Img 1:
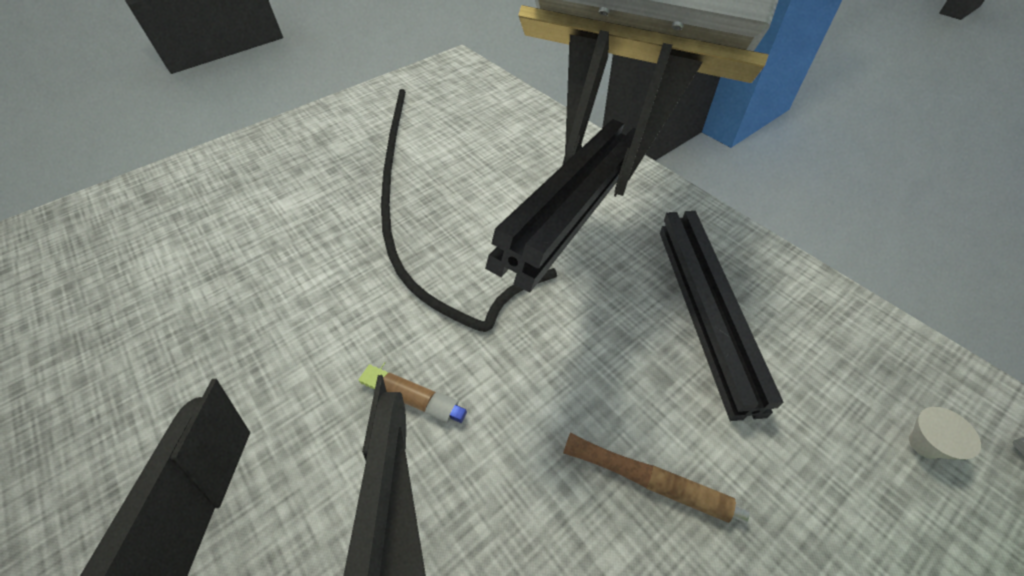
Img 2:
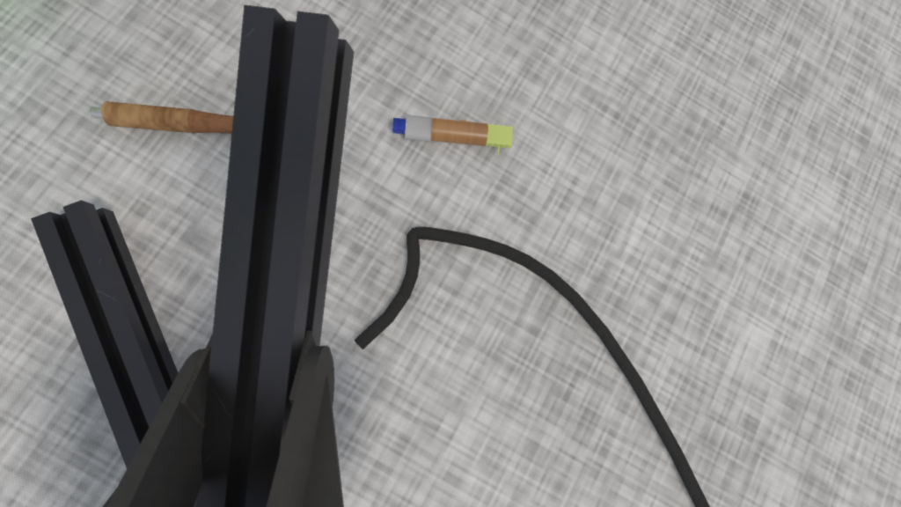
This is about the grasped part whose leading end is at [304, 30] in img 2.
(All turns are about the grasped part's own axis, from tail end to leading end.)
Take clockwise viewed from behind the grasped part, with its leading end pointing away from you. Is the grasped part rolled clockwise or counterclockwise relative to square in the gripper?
counterclockwise
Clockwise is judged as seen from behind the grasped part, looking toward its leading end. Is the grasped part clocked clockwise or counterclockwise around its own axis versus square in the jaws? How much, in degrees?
counterclockwise, 7 deg
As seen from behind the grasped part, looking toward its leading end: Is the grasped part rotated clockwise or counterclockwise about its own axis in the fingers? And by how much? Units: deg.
counterclockwise, 7 deg
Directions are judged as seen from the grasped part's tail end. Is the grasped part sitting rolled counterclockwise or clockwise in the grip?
counterclockwise
